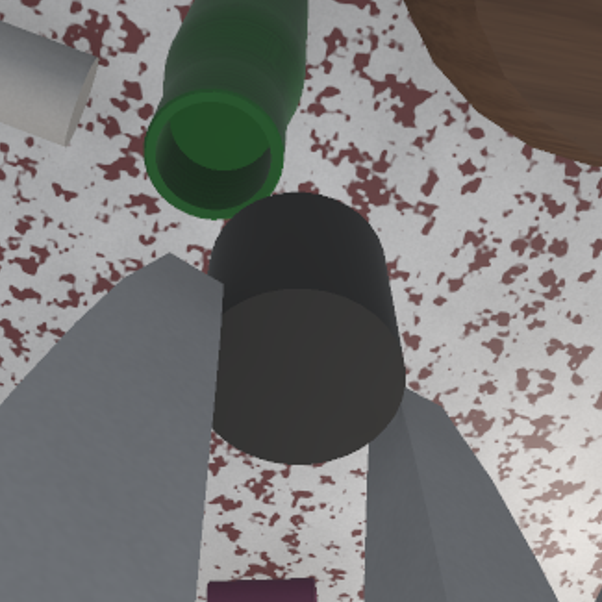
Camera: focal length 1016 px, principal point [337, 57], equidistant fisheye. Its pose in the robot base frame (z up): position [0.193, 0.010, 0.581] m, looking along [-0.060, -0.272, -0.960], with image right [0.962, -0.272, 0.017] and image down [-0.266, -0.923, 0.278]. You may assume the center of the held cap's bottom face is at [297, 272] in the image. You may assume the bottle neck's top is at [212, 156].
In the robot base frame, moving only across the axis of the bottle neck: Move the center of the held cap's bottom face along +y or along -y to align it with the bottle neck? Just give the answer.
+y
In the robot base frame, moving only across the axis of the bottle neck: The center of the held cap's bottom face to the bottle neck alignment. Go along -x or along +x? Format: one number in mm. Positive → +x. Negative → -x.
-6.8
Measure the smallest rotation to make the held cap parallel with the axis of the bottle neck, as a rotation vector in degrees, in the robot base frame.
[0, -1, 0]
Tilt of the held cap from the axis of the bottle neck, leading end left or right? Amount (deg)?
1° left
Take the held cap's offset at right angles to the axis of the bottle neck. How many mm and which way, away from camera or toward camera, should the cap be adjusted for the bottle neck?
11.8 mm toward the camera.
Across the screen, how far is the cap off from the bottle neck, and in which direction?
12.8 mm to the right
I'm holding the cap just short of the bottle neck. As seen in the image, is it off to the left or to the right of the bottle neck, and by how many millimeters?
To the right, 12.8 mm
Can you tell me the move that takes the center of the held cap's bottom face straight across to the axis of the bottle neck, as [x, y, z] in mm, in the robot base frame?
[-6.8, 16.1, 0.0]
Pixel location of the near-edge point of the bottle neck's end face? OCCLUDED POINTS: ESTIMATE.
[221, 90]
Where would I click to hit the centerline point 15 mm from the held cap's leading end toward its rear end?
[298, 331]
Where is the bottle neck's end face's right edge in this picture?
[283, 166]
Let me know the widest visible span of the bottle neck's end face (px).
142
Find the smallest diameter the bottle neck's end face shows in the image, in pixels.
130
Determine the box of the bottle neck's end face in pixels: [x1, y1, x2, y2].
[142, 89, 283, 220]
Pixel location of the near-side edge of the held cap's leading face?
[310, 191]
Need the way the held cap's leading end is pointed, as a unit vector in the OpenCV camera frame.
[-0.04, -0.26, 0.96]
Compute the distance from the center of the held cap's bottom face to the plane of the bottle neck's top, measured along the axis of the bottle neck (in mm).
6.0
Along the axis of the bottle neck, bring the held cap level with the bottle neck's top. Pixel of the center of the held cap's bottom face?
[298, 251]
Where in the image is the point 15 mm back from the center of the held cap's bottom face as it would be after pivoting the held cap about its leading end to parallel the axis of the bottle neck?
[295, 333]
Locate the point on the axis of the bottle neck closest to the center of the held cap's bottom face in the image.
[208, 174]
